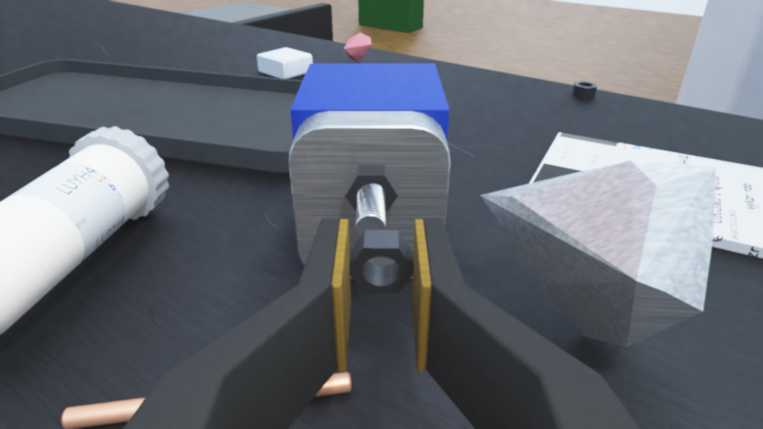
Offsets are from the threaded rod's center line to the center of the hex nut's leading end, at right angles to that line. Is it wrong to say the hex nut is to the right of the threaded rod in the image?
No
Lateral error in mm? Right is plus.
3 mm
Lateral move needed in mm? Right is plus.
-3 mm
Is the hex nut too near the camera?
Yes
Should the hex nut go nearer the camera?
No
